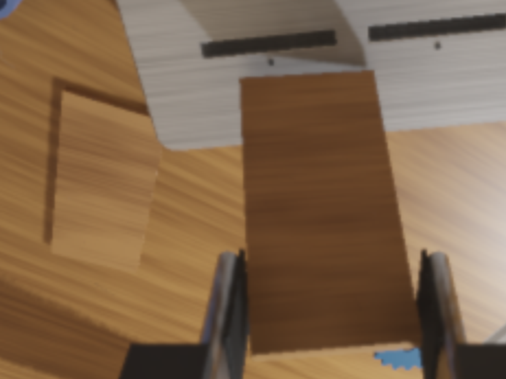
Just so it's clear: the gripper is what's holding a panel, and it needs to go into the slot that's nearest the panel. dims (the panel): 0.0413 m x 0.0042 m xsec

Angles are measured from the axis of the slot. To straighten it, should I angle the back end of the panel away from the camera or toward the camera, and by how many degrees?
Toward the camera, 19.6 degrees

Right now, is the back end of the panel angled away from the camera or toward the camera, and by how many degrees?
Away from the camera, 19.6 degrees

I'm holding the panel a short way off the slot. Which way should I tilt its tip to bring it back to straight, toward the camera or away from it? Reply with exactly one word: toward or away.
away

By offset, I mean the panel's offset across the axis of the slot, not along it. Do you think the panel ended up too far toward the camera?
No

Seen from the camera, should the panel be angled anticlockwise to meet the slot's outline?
Yes

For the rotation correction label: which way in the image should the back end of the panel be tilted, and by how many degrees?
Left, 9.4°

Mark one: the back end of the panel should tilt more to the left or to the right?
left

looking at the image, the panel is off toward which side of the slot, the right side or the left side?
the right side

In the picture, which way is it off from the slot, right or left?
right

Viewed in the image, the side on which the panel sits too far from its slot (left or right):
Right
